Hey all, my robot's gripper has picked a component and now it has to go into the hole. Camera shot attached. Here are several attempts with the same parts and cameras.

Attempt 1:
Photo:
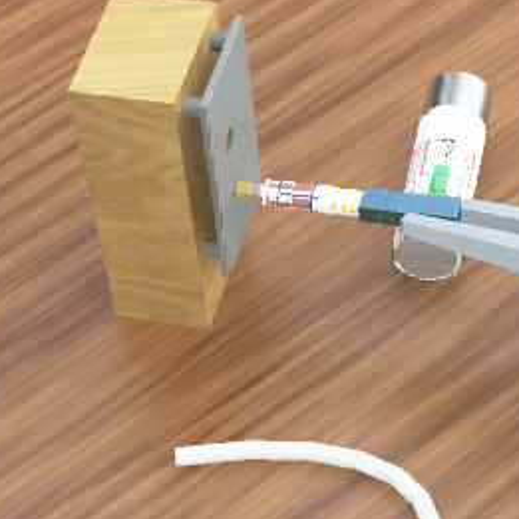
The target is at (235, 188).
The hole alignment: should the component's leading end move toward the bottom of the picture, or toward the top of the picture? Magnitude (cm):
down, 0.01 cm
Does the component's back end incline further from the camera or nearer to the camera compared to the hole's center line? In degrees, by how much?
0°
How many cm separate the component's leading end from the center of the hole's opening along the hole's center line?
0.02 cm

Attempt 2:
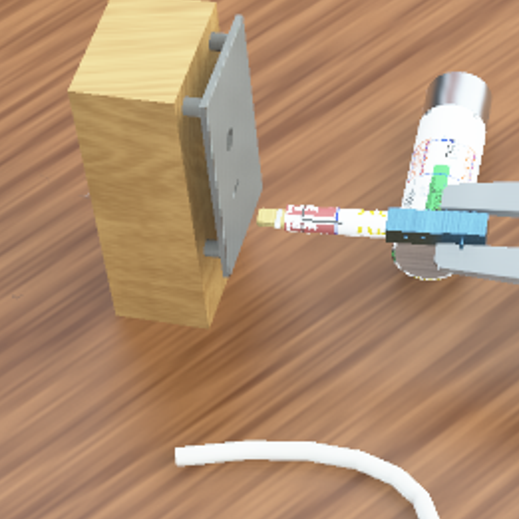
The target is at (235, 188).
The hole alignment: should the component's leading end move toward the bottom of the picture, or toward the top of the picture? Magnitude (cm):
up, 0.69 cm
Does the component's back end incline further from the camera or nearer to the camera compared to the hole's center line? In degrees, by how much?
further, 3°
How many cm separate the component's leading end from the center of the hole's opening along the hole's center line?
0.90 cm

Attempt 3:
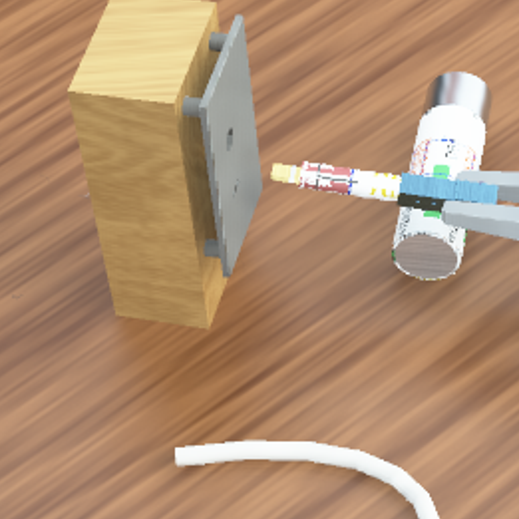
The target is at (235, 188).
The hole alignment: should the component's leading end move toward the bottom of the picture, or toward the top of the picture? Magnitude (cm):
down, 0.63 cm
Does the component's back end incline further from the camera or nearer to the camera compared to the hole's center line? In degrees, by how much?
further, 11°
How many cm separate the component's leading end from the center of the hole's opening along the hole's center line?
0.85 cm

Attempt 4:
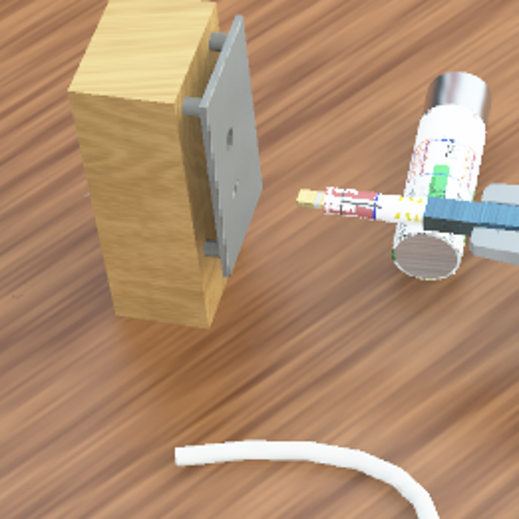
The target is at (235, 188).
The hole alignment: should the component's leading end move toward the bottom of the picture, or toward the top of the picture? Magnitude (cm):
0.00 cm
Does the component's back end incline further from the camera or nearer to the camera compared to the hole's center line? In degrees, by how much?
0°
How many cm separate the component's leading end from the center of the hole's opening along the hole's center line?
1.86 cm

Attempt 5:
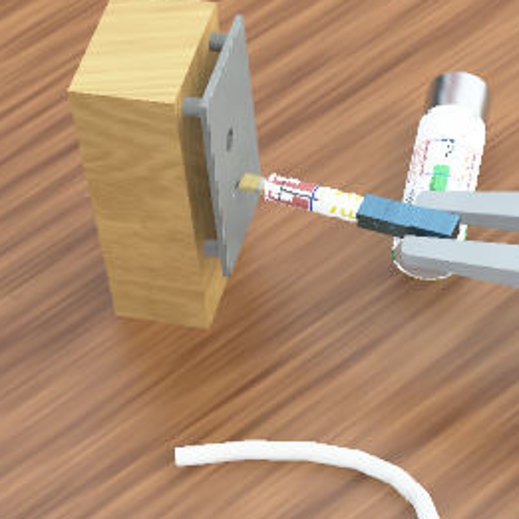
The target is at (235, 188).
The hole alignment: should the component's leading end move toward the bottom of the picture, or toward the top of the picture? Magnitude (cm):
down, 0.25 cm
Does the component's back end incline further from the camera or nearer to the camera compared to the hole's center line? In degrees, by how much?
nearer, 6°
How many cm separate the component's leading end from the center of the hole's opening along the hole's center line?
0.14 cm

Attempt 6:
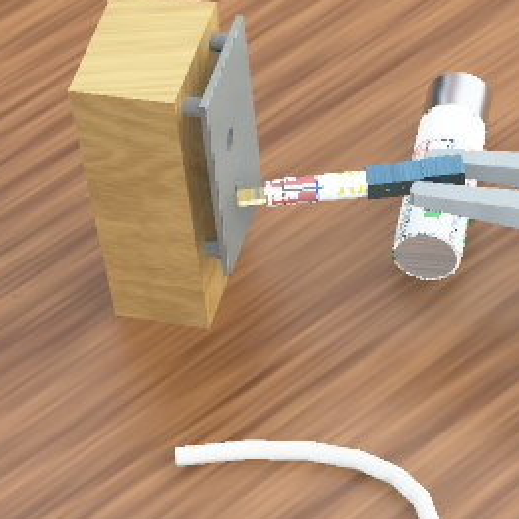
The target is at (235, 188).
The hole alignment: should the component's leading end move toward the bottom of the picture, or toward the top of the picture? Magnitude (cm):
up, 0.25 cm
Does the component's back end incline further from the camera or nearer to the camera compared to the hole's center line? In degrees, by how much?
further, 13°
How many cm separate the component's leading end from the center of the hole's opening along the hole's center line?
0.13 cm

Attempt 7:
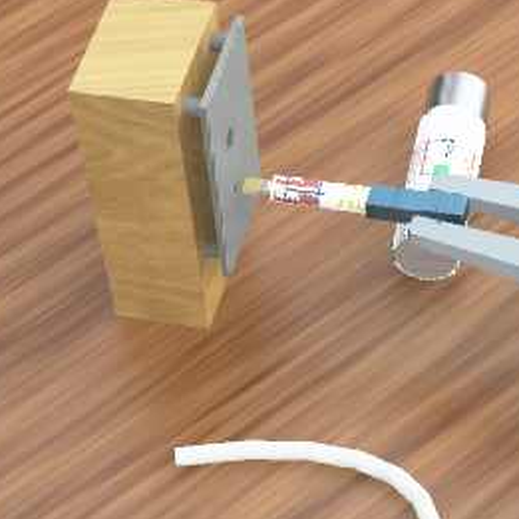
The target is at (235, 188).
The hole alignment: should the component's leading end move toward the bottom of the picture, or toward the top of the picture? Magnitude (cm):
down, 0.15 cm
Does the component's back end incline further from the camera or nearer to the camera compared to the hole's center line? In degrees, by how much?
nearer, 3°
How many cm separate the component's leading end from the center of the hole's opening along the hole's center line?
0.26 cm

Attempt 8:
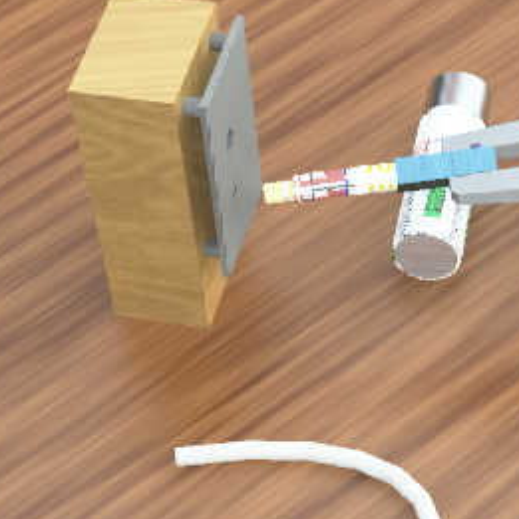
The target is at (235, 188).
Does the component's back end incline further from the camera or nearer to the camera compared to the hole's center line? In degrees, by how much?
further, 15°
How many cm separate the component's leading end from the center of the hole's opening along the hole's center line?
1.15 cm
